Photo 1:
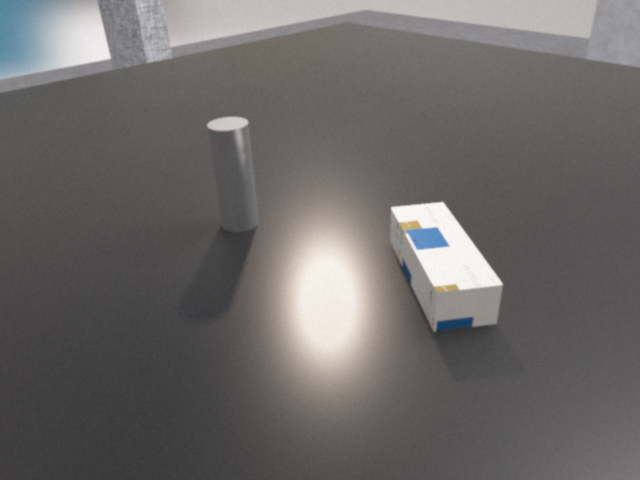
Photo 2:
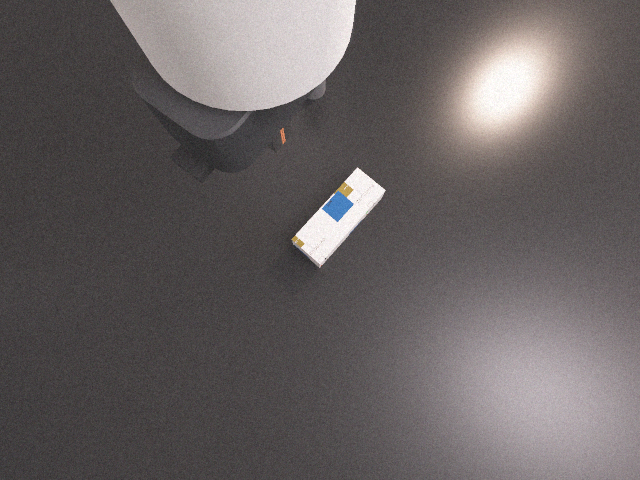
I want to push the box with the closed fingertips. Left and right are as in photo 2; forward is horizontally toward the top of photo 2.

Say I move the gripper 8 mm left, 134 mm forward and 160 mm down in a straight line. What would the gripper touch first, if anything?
The solid steel cylinder
